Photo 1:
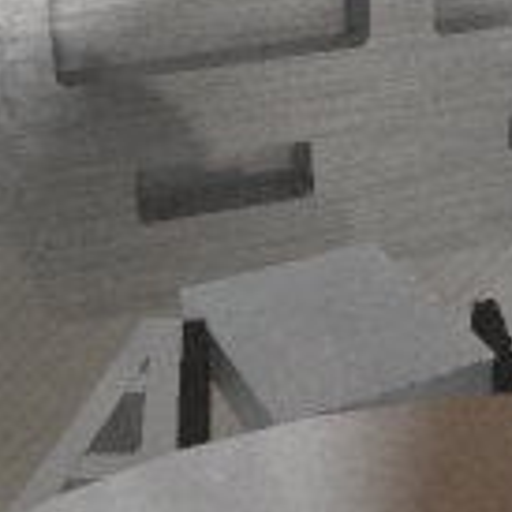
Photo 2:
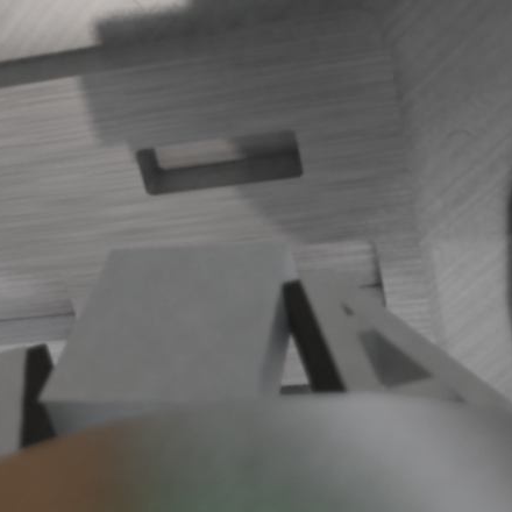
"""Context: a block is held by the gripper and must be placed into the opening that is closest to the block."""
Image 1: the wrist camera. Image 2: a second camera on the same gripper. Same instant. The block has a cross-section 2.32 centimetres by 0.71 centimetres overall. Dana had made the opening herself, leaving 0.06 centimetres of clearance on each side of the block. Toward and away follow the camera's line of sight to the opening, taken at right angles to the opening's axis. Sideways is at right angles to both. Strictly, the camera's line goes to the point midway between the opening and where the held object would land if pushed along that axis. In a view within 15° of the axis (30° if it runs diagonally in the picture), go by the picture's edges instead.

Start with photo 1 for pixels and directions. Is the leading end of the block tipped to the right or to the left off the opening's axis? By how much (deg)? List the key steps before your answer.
Leading end at (281, 291)
20 mm back along its center line: (362, 385)
If it were straight, that would be at (342, 390)
The difference has a component of 19.6 px to the right
At about 10.29 px/mm, that's 19.6 / 10.29 = 1.9 mm
Its rear end leans asin(1.9 / 20) = 5° that way, so its leading end points to the left
Final answer: left, 5°
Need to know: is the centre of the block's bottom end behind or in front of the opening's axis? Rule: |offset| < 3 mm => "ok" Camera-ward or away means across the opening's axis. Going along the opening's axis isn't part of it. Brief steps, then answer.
Photo 1: leading end at (281, 291), opening at (225, 182)
Photo 2: leading end at (203, 268), opening at (218, 163)
Let g be the gap along the axis, d the offset away from photo 1's camera, and s the offset to the right in photo 1
s ≈ -1.2 mm
In photo 1 it looks 13.6 mm out along the axis: 0.48 g + 0.88 d + 0.01 s = 13.6
In photo 2 it looks 13.2 mm out along the axis: 0.52 g - 0.6 d + 0.61 s = 13.2
Solving: g = 27.4 mm, d = 0.5 mm
Final answer: ok
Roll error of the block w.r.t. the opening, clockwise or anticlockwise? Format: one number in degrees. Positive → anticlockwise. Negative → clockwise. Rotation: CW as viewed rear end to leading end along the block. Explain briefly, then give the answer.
Across its leading end, its midline runs from (183, 315) to (373, 266)
Matched to the opening, that would run from (183, 315) to (373, 266)
So it's rolled about 0°
Final answer: 0
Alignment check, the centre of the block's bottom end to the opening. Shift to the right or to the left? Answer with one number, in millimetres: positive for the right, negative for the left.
1.2
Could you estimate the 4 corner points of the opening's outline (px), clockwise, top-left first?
(132, 168), (311, 140), (313, 195), (138, 225)
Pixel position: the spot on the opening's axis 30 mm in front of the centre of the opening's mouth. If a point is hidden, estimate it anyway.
(295, 293)
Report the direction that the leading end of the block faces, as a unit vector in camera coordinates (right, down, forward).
[-0.42, -0.28, 0.86]
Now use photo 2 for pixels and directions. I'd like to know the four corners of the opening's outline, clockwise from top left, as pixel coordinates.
(134, 150), (294, 128), (304, 176), (147, 196)
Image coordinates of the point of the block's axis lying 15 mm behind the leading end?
(175, 351)
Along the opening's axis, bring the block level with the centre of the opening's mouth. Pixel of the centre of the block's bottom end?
(222, 157)
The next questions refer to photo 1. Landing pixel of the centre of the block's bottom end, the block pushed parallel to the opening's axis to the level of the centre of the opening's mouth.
(220, 190)
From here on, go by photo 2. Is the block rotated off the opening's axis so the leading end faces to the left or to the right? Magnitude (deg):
right, 6°
